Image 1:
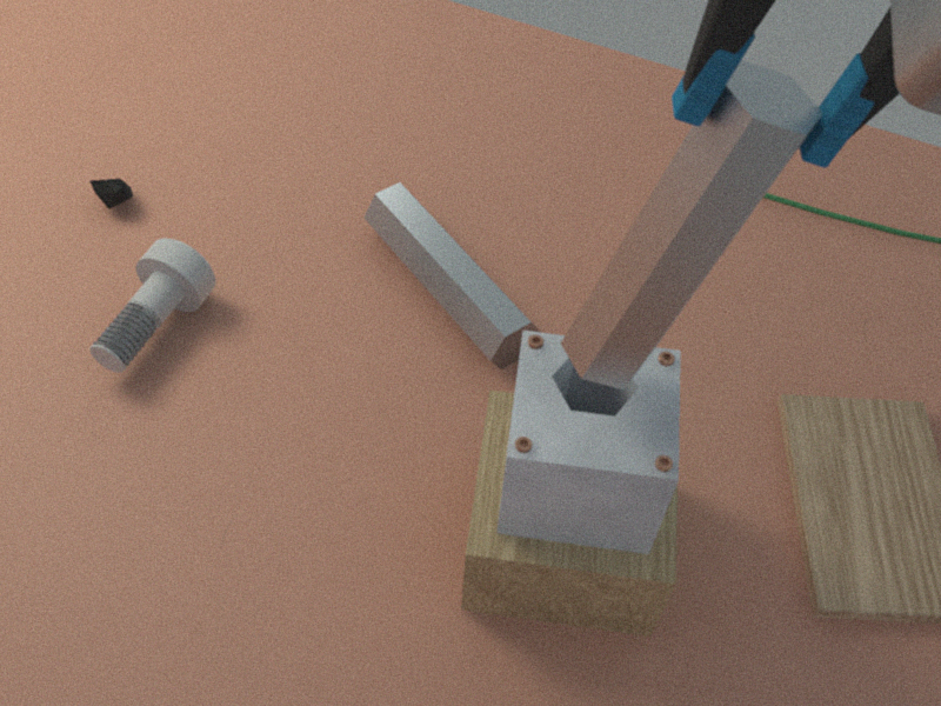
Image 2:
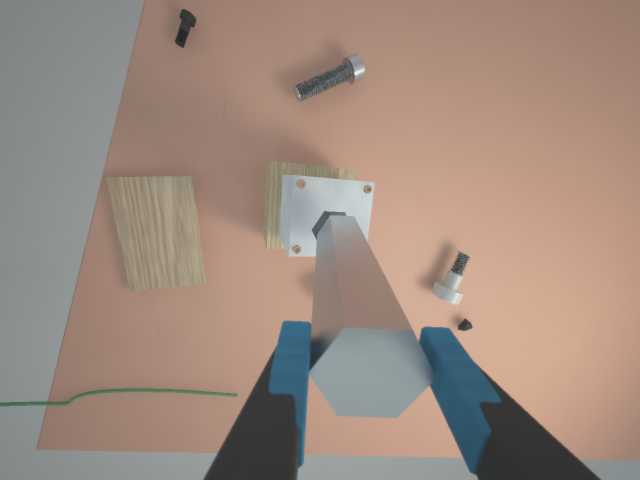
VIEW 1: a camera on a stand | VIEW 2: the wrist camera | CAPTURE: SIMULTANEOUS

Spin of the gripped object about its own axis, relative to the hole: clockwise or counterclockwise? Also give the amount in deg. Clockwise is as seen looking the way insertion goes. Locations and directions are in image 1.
counterclockwise, 3 deg
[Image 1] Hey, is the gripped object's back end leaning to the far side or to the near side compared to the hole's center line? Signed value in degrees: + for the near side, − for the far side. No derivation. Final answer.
-8
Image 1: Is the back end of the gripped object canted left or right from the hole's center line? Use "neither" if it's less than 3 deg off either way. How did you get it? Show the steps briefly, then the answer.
Leading end at (601, 354)
50 mm back along its center line: (663, 261)
If it were straight, that would be at (623, 263)
The difference has a component of 38.7 px right
At about 3.09 px/mm, that's 38.7 / 3.09 = 12.5 mm
Its back end leans asin(12.5 / 50) = 14° that way, so its leading end points left
Answer: right
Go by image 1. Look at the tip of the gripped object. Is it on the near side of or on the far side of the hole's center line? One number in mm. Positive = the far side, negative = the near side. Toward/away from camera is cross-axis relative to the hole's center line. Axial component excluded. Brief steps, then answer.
Image 1: leading end at (601, 354), hole at (595, 382)
Image 2: leading end at (340, 235), hole at (332, 230)
Let g be the gap along the axis, d the offset away from image 1's camera, and s the offset to the right in image 1
s ≈ 0.0 mm
In image 1 it looks 10.3 mm out along the axis: 0.59 g + 0.81 d = 10.3
In image 2 it looks 0.0 mm across the axis (down is positive): 0.93 d + 0.37 s = 0.0
Solving: g = 17.5 mm, d = 0.0 mm
Answer: 0.0
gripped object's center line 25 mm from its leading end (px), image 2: (343, 248)
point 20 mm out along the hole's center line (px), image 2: (342, 236)
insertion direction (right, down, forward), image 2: [-0.26, -0.24, 0.94]
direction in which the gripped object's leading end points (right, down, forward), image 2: [0.01, -0.31, 0.95]
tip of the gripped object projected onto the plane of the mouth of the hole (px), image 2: (332, 230)
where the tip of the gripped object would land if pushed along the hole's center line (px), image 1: (595, 382)
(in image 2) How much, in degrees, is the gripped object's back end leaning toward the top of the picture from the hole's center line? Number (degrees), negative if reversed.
-4
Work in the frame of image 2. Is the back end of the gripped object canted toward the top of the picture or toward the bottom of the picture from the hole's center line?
down
